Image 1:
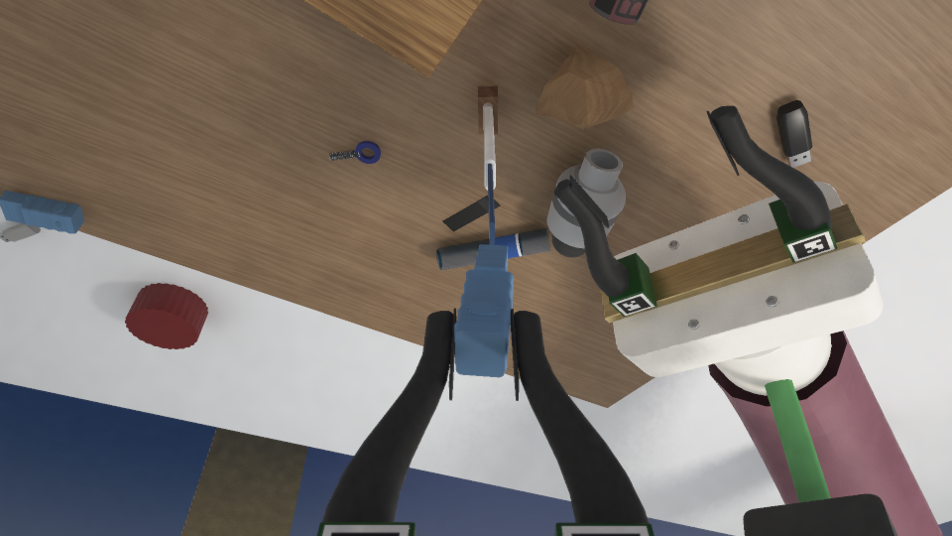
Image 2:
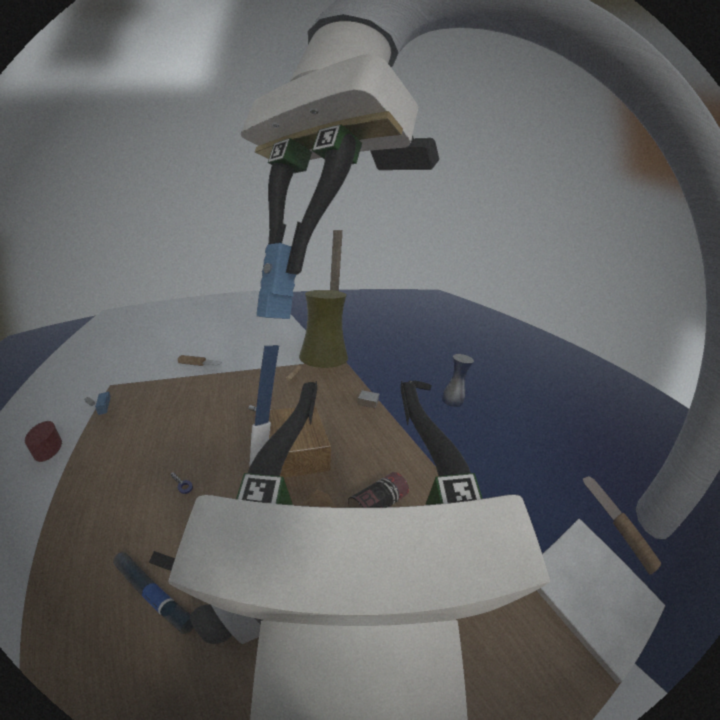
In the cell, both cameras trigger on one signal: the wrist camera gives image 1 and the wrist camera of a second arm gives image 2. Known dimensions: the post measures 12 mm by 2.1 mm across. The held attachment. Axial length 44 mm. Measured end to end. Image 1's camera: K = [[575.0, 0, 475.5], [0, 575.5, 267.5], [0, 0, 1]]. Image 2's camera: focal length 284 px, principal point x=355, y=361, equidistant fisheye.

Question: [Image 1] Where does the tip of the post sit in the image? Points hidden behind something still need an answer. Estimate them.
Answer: x=492, y=237
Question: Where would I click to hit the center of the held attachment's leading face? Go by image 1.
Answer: x=493, y=269
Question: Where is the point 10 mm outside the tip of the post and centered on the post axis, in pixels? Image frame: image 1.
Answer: x=492, y=251
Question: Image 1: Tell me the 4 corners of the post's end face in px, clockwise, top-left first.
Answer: x=489, y=222, x=494, y=222, x=494, y=250, x=489, y=250
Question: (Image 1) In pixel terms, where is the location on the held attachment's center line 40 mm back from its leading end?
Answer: x=481, y=346
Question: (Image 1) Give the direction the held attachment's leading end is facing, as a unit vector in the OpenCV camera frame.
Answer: [0.11, -0.54, 0.84]
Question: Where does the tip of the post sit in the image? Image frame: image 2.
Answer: x=271, y=345
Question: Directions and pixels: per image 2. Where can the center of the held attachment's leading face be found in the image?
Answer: x=273, y=317
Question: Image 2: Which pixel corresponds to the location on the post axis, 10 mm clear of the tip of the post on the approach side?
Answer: x=274, y=330
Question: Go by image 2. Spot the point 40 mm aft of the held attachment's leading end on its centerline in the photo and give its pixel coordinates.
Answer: x=282, y=252
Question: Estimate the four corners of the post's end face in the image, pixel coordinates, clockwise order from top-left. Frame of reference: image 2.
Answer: x=263, y=345, x=277, y=345, x=279, y=345, x=265, y=346
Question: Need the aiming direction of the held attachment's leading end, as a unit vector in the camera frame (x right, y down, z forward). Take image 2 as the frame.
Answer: [-0.14, 0.98, 0.16]
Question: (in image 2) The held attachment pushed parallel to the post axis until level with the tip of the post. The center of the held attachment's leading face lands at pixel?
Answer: x=268, y=345
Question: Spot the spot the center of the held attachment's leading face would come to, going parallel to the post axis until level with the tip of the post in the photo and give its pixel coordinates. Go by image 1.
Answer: x=492, y=243
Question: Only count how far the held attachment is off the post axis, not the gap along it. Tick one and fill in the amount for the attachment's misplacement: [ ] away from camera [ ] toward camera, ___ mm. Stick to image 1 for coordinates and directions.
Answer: Away from camera, 2.7 mm
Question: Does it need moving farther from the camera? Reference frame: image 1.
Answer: No.
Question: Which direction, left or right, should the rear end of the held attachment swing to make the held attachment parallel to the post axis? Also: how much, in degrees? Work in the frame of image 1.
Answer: right, 6 deg
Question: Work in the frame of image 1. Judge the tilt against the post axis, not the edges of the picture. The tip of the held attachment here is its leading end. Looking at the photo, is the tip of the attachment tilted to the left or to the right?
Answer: To the right.
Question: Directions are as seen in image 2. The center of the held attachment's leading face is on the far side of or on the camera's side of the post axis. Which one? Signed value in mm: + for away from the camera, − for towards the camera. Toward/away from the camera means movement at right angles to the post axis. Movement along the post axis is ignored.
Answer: -1.8
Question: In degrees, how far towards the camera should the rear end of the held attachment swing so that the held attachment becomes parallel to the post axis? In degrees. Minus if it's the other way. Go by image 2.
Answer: 4
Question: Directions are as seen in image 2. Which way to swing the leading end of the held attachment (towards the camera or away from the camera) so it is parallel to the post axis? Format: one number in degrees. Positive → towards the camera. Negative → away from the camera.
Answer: -4
